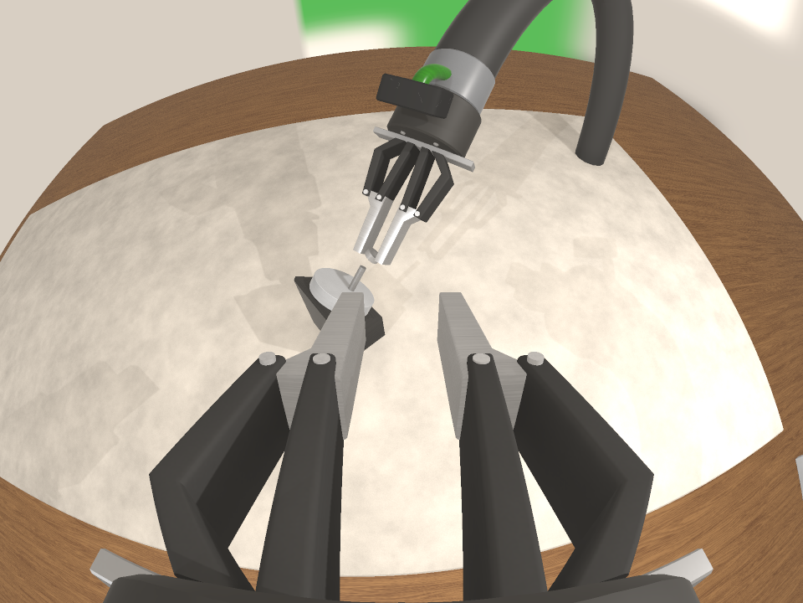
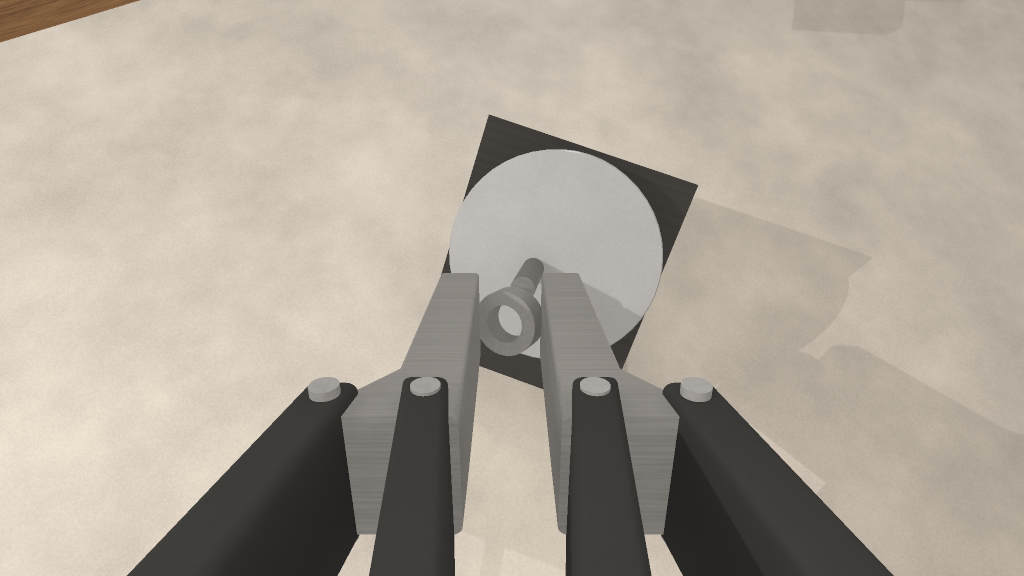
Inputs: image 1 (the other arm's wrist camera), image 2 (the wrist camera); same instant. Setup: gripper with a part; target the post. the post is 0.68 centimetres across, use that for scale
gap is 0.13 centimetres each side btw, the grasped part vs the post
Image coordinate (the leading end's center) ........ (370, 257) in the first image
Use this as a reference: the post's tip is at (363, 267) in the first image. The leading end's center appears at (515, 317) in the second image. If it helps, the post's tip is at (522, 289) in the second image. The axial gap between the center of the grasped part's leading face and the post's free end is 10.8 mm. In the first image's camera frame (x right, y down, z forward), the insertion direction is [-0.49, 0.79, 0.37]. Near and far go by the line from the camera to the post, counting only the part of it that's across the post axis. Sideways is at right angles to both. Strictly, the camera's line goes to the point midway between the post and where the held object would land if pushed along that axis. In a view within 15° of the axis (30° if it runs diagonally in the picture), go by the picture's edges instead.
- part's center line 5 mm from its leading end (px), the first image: (374, 254)
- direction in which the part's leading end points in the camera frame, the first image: [-0.70, 0.58, 0.42]
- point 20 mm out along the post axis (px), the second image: (511, 309)
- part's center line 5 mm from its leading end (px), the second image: (506, 322)
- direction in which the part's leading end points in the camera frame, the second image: [0.44, -0.21, 0.88]
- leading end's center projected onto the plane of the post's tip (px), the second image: (520, 306)
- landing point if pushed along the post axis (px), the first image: (365, 266)
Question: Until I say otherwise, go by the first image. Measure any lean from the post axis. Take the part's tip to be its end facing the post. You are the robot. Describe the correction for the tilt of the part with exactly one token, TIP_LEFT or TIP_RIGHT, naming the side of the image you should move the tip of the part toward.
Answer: TIP_RIGHT
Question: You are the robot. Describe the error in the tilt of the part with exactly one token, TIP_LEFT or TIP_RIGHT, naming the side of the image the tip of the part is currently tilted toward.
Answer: TIP_LEFT
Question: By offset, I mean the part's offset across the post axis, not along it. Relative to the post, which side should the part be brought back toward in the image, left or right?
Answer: Left
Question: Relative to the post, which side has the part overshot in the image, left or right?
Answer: Right
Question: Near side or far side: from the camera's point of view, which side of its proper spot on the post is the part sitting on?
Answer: Far side
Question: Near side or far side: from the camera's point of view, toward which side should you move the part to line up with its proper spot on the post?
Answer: Near side
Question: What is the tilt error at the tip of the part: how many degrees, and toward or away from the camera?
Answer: 7° away from the camera
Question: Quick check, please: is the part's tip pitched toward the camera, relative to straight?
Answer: No
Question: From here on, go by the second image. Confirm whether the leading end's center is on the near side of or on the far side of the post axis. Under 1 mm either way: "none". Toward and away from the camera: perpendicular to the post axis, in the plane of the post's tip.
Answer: far side
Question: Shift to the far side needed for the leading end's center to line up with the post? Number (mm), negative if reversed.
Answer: -4
